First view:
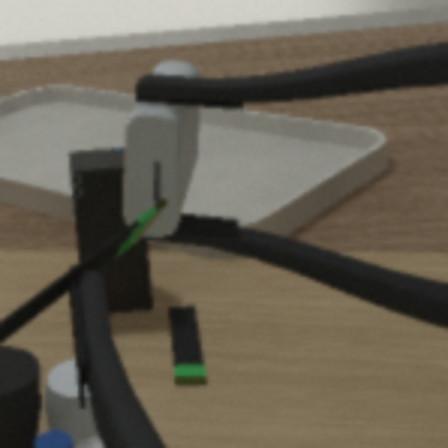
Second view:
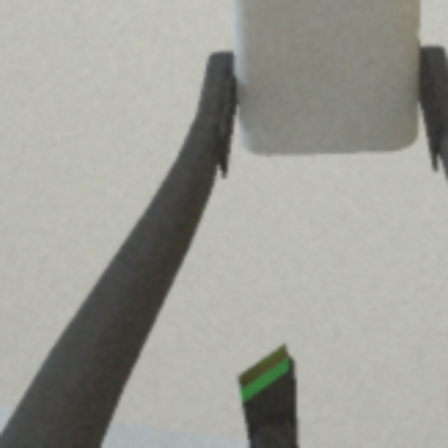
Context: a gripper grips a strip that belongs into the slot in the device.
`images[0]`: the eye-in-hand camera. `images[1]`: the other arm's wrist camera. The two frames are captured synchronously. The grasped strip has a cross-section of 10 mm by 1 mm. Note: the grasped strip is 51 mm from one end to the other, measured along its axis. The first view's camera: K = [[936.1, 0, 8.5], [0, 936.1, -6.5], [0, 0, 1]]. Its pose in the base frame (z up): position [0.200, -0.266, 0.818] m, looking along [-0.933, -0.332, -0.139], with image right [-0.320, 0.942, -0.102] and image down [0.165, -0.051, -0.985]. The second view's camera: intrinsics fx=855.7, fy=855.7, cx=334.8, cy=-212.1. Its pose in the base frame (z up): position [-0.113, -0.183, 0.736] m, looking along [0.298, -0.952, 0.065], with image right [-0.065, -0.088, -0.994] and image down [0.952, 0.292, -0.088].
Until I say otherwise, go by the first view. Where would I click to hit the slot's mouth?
x=157, y=183
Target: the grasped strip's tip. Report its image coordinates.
x=153, y=217
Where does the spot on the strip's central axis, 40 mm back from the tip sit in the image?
x=22, y=316
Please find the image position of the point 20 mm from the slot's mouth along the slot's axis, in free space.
x=141, y=223
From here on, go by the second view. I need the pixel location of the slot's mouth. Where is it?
x=336, y=136
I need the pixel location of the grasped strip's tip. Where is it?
x=262, y=362
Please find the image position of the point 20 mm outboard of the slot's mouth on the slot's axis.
x=338, y=228
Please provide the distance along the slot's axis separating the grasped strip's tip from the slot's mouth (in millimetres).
44 mm
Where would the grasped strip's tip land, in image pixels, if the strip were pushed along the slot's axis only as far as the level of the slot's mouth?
x=251, y=164
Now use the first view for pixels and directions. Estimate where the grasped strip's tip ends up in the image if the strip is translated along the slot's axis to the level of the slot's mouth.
x=185, y=128
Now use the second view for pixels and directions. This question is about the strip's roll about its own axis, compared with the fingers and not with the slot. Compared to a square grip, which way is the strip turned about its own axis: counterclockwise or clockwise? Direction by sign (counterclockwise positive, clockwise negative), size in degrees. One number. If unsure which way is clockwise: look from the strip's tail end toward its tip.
-32
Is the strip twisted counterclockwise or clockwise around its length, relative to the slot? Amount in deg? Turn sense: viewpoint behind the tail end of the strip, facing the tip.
clockwise, 31°
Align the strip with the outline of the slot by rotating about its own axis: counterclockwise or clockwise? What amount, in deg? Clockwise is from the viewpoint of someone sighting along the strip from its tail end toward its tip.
counterclockwise, 31°
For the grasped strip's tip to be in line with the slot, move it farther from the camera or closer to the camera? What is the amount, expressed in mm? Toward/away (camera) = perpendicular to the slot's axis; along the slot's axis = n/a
farther, 6 mm
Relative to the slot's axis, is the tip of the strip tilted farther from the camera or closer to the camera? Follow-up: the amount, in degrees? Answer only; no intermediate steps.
closer, 20°
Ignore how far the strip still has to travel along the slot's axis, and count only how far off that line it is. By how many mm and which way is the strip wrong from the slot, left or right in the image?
15 mm left
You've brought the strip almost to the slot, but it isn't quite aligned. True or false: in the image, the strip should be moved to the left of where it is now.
False
